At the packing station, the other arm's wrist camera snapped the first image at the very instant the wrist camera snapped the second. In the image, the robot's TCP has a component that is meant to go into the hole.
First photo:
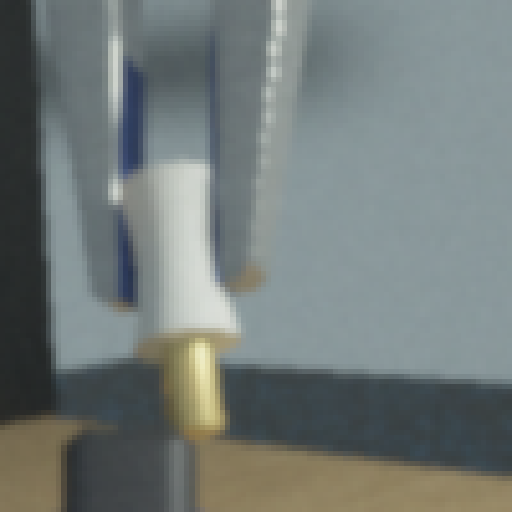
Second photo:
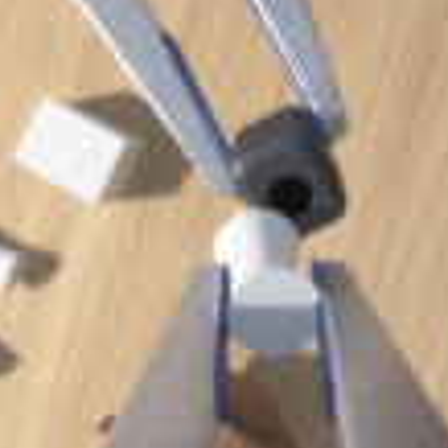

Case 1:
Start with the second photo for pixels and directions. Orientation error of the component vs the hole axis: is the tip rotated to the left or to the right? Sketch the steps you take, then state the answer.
Tip at [250, 221]
30 mm back along its center line: [272, 302]
If it were straight, that would be at [249, 305]
The difference has a component of 22.8 px to the right
At about 7.14 px/mm, that's 22.8 / 7.14 = 3.2 mm
Its tail end leans asin(3.2 / 30) = 6° that way, so its tip points to the left
Answer: Left
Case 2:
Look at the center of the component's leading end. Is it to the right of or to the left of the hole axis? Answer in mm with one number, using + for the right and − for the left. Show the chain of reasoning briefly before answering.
Tip at [250, 221], hole at [290, 197]
Gap along the axis ≈ 0.8 mm
Pushed straight in, it lands at [250, 219]
Its miss has a component of 41.6 px to the left
Scale that way ≈ 5.97 px/mm
Offset = 41.6 / 5.97 = 7.0 mm
Answer: -7.0
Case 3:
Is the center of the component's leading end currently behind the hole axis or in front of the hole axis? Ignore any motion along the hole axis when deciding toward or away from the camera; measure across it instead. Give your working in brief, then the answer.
The second photo: tip at [250, 221], hole at [290, 197]
The first photo: tip at [196, 433], hole at [132, 439]
Let g be the gap along the axis, d the offset away from the second photo's camera, and s the offset to the right in the second photo
s ≈ -7.0 mm
In the second photo it looks 3.4 mm out along the axis: 0.38 g + 0.93 d + 0.05 s = 3.4
In the first photo it looks 0.8 mm out along the axis: 0.98 g - 0.18 d - 0.09 s = 0.8
Solving: g = 0.9 mm, d = 3.7 mm
Answer: Behind
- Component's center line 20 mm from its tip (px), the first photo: [179, 281]
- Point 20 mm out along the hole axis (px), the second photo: [295, 247]
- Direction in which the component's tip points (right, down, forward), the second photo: [-0.04, -0.38, 0.92]
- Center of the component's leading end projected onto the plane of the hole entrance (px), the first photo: [196, 439]
